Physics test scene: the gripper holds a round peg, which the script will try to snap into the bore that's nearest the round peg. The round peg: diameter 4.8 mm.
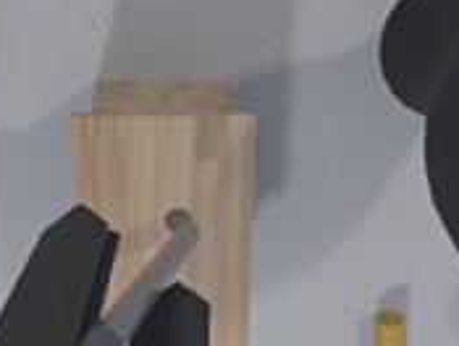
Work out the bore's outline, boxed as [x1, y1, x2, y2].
[163, 208, 192, 233]
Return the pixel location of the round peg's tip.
(188, 234)
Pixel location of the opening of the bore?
(178, 221)
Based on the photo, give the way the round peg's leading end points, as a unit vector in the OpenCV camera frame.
[0.02, -0.15, 0.99]
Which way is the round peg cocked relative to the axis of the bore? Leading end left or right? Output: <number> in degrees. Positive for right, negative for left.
12
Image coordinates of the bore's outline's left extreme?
(163, 222)
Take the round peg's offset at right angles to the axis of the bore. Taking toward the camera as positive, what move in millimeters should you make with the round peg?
-2.1 mm
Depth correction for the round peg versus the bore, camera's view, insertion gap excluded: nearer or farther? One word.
farther
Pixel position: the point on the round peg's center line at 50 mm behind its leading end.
(123, 318)
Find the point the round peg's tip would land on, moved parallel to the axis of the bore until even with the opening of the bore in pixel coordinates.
(186, 210)
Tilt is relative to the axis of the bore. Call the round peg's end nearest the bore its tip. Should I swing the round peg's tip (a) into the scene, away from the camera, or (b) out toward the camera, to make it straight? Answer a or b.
b
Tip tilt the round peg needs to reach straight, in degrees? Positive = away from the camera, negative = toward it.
-15°
